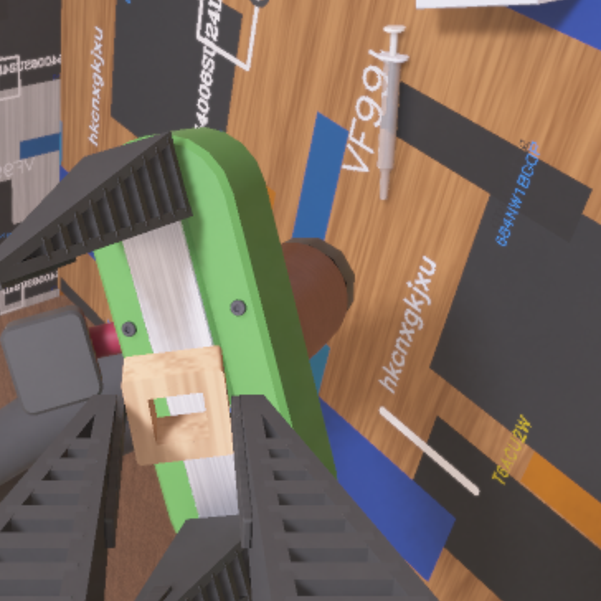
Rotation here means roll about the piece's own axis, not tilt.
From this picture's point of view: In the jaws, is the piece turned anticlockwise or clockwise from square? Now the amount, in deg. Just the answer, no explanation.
anticlockwise, 8.4°
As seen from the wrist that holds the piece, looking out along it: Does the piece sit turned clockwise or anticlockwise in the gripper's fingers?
anticlockwise
